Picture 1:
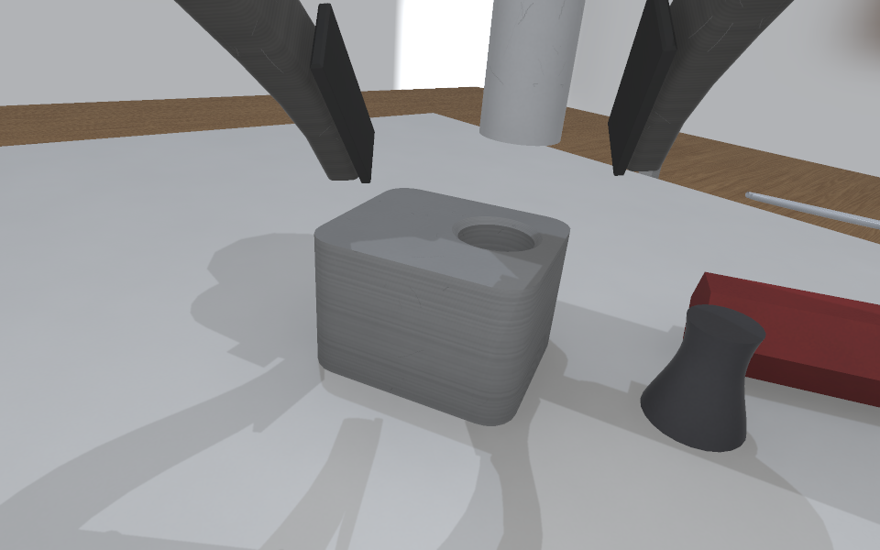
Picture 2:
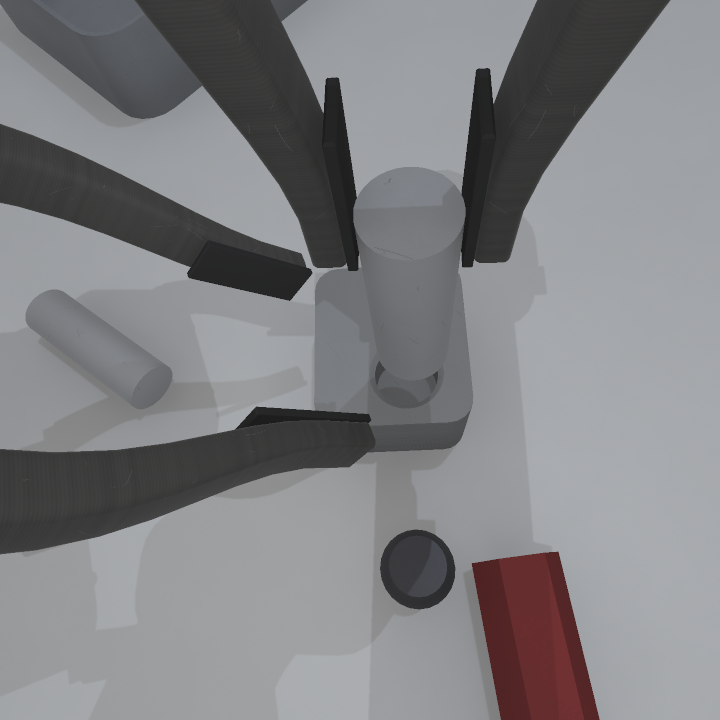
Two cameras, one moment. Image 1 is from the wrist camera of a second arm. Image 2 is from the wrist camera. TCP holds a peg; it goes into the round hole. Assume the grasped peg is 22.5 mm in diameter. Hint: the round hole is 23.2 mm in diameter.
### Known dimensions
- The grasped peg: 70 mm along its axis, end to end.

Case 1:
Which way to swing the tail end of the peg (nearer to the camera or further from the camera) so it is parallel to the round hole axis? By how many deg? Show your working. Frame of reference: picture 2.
If it were straight, the peg would be seen about 23° from end-on
It's seen about 23° from end-on
Its tail end leans 23 - 23 = 0°
=> 0°
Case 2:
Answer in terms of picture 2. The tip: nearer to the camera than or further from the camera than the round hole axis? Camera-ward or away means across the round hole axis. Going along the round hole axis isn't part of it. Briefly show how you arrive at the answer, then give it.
Picture 2: tip at [412, 346], round hole at [406, 372]
Picture 1: tip at [519, 135], round hole at [496, 232]
Let g be the gap along the axis, d the offset away from picture 2's camera, and s the offset to the right in picture 2
s ≈ 2.2 mm
In picture 2 it looks 8.1 mm out along the axis: 0.35 g + 0.94 d - 0.01 s = 8.1
In picture 1 it looks 27.5 mm out along the axis: 0.93 g + 0.11 d + 0.36 s = 27.5
Solving: g = 29.0 mm, d = -2.1 mm
=> Nearer
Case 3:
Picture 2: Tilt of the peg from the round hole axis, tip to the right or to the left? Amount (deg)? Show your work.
Tip at [412, 346]
50 mm back along its center line: [410, 263]
If it were straight, that would be at [411, 262]
The difference has a component of 1.4 px to the left
At about 4.3 px/mm, that's 1.4 / 4.3 = 0.3 mm
Its tail end leans asin(0.3 / 50) = 0° that way
=> 0°
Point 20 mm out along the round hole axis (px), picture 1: [505, 167]
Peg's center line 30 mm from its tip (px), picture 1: [536, 16]
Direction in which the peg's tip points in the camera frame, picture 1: [-0.08, 0.89, 0.44]
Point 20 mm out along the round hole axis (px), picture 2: [405, 351]
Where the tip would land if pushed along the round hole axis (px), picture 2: [412, 378]
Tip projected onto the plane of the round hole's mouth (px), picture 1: [506, 232]
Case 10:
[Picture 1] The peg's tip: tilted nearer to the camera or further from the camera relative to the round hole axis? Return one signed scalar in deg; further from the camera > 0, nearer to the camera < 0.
0
